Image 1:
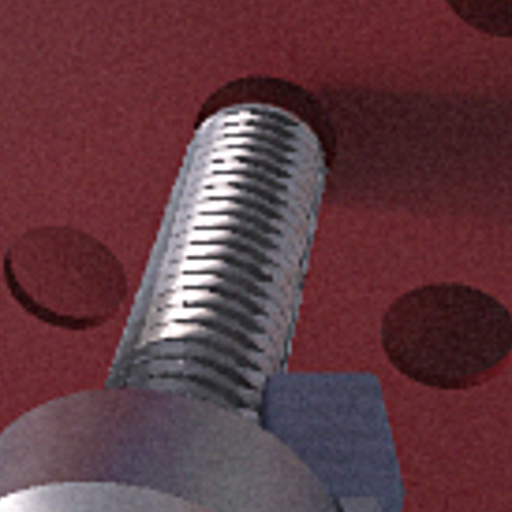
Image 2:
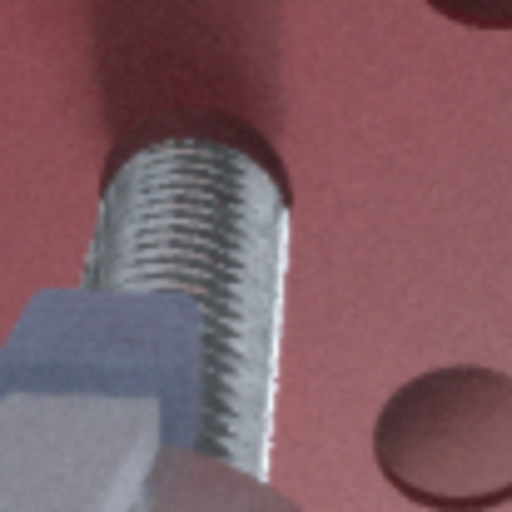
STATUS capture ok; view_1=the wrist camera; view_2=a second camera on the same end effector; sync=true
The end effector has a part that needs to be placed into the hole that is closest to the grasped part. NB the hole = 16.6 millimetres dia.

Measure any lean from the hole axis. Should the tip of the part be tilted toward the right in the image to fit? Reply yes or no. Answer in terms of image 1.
yes
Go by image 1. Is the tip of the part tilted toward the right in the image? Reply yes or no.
no
